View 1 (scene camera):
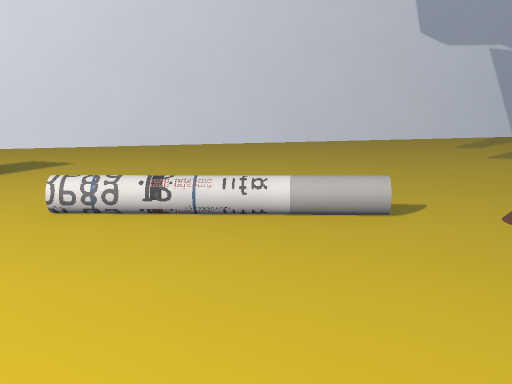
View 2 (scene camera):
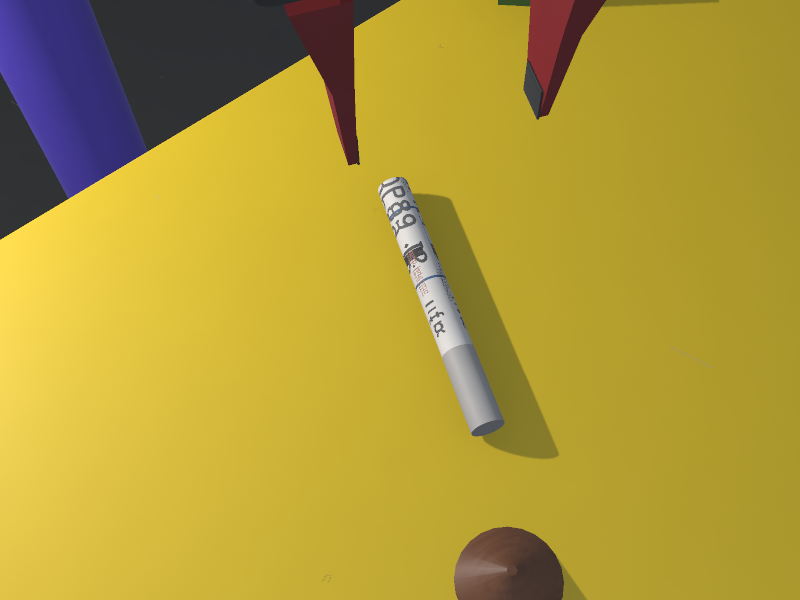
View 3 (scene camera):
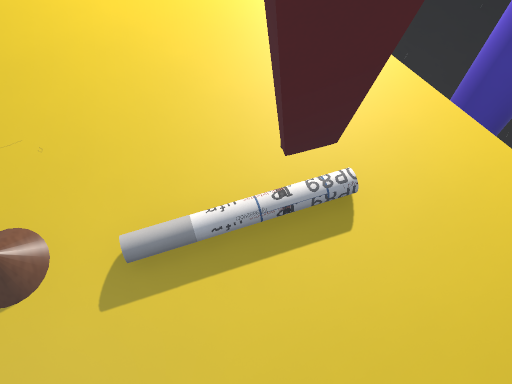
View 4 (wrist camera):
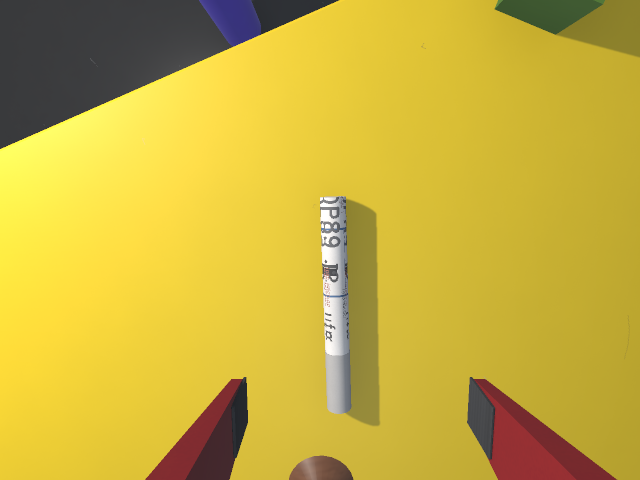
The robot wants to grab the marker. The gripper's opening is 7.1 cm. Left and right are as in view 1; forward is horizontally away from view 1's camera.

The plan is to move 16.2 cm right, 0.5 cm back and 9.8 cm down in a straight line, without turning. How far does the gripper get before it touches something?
All the way
